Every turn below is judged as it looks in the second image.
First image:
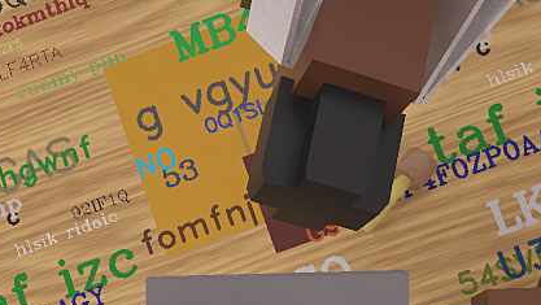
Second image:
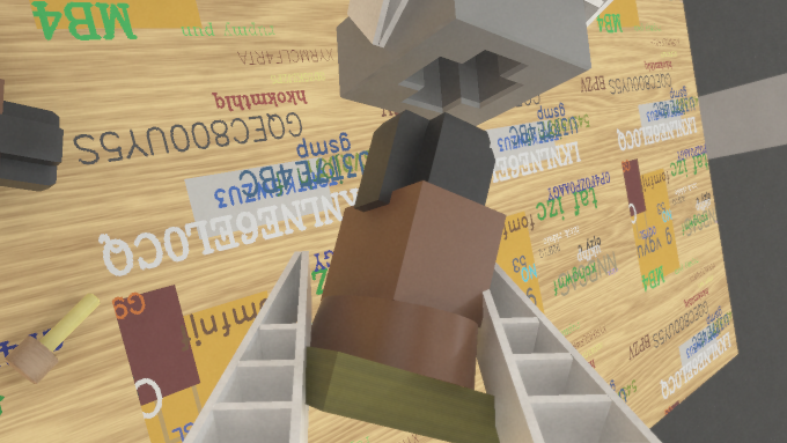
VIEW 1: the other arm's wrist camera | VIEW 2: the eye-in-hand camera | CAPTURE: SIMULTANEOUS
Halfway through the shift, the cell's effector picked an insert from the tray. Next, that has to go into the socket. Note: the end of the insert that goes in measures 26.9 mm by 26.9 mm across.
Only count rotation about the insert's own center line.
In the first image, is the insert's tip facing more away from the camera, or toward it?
Toward
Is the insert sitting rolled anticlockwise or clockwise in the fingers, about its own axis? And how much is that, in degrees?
25° clockwise
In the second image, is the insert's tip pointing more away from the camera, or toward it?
Away
